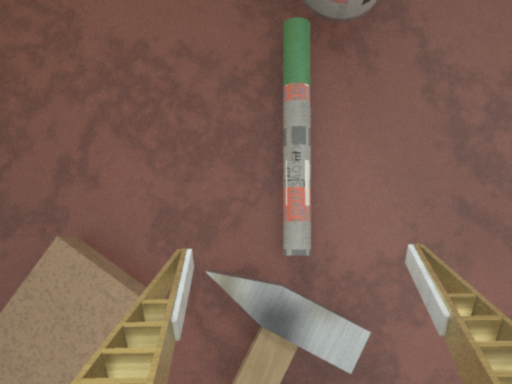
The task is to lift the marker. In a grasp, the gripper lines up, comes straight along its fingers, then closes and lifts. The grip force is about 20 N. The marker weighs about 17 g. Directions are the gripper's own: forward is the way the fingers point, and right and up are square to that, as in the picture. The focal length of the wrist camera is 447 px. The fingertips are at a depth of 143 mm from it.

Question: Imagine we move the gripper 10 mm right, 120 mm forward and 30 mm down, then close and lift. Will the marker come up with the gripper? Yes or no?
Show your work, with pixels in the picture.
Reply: Open fingertips: (240, 173) and (356, 171)
Their height above the table: 9 mm
Way in: clear.
The fingers overlap it by 11 mm from their tips.
Width at the pads: 15 mm
Once gripped, the pads press on it head-on.
Weight: about 17 g
Center of mass: (296, 135)
The pads can hold that.
Answer: Yes

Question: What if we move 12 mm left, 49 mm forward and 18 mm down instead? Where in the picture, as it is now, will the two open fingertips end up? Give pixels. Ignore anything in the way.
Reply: (183, 223) and (339, 219)

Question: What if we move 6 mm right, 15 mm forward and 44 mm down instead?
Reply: (223, 323) and (395, 320)

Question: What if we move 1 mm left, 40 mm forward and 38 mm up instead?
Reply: (192, 103) and (384, 98)

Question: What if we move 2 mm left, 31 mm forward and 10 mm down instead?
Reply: (199, 228) and (373, 224)

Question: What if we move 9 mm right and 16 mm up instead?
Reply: (217, 214) and (442, 209)

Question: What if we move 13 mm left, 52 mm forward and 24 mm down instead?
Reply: (183, 230) and (335, 227)
